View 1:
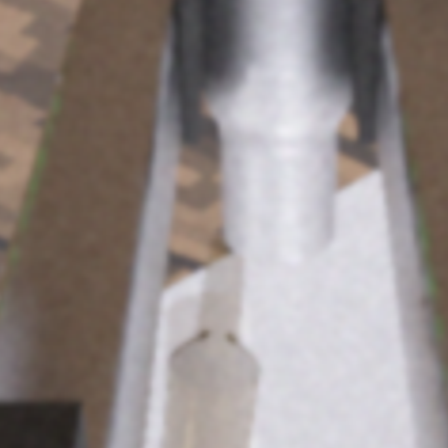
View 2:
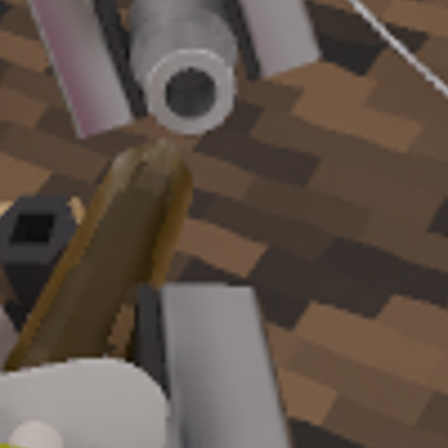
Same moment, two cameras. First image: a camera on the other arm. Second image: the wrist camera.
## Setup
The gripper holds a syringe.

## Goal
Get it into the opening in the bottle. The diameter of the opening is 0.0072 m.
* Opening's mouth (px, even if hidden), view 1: (279,232)
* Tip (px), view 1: (228,245)
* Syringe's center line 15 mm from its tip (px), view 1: (215,359)
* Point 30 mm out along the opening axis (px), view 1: (280,443)
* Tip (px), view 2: (163,155)
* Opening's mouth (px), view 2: (191,93)
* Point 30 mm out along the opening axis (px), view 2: (206,169)
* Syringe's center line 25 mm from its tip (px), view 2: (140,208)
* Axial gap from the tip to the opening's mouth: 6 mm
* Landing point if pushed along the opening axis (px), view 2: (161,141)
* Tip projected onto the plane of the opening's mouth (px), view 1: (227,205)

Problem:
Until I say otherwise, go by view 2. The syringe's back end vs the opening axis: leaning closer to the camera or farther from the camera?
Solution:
Closer

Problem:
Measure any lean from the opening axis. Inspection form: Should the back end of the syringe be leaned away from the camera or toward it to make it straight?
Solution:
The back end should be leaned 6° away from the camera.

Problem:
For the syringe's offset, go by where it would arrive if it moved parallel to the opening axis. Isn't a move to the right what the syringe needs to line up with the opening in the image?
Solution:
Yes

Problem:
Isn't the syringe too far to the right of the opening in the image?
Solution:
No

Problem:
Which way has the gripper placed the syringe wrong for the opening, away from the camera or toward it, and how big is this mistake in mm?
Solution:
Away from the camera, 6 mm.

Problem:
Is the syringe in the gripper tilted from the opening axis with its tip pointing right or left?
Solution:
Right

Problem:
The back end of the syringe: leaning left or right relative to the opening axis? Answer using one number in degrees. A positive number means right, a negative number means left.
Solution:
-8
